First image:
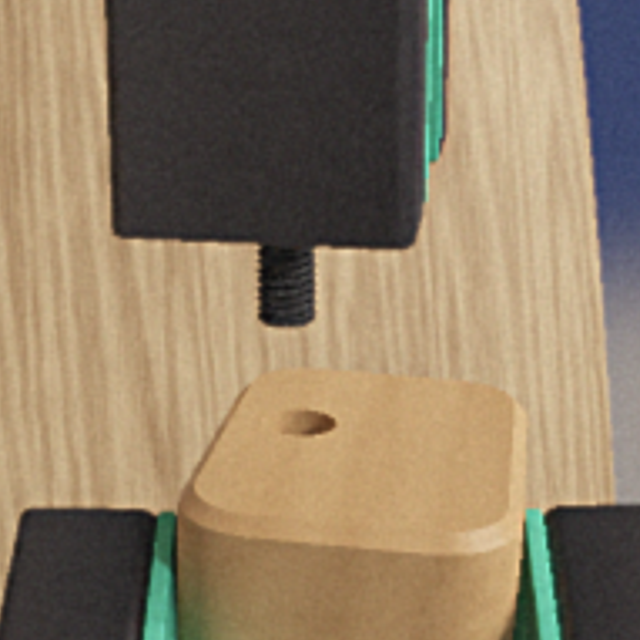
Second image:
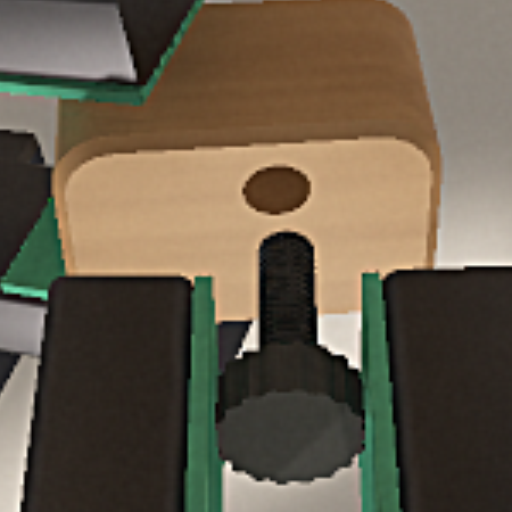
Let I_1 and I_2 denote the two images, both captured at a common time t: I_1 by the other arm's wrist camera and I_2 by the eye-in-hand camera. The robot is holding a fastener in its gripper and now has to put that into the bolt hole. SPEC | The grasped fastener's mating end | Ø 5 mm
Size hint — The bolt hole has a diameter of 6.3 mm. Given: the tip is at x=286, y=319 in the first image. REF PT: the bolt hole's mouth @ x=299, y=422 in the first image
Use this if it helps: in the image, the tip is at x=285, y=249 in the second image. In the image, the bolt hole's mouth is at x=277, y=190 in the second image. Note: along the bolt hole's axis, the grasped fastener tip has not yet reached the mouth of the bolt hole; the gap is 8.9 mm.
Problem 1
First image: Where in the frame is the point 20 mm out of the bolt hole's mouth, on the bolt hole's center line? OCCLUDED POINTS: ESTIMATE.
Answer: x=308, y=187

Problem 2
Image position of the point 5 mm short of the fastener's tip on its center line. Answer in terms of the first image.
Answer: x=286, y=261

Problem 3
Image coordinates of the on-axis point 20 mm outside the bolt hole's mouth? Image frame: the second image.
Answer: x=294, y=358

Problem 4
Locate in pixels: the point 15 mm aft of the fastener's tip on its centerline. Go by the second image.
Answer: x=288, y=381

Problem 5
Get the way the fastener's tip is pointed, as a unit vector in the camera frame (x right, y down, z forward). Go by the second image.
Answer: [-0.01, -0.59, 0.81]

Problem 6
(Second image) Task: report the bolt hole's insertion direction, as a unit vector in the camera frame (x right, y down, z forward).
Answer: [-0.07, -0.61, 0.79]

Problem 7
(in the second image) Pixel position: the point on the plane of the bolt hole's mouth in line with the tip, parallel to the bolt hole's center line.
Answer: x=278, y=179

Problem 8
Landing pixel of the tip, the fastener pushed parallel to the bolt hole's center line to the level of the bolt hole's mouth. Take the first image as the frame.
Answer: x=283, y=420

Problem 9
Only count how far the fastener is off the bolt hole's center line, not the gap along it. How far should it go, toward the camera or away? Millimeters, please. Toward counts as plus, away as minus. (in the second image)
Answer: -1.4 mm

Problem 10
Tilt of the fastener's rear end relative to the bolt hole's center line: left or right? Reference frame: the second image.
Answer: Left

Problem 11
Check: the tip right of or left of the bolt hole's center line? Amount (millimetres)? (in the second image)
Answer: 0.2 mm right

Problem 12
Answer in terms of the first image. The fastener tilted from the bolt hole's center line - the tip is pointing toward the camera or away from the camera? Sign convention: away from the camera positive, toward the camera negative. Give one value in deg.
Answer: 3
